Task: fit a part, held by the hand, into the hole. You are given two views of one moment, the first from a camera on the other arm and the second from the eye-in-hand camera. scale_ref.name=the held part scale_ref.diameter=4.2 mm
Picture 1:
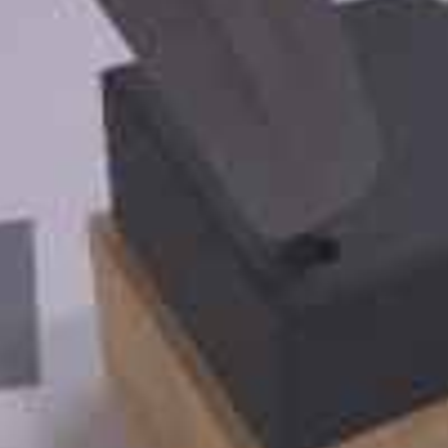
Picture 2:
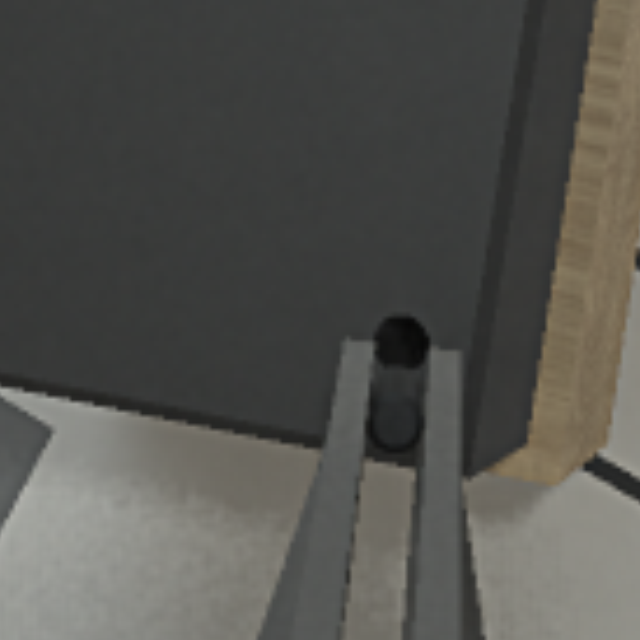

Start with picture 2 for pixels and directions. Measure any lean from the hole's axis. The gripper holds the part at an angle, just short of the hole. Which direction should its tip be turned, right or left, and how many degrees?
Right, 13 degrees

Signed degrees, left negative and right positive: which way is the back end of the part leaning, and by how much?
+13°

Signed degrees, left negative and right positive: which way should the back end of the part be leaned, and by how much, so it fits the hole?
-13°

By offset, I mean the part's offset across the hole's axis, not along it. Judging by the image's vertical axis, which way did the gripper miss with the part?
Down
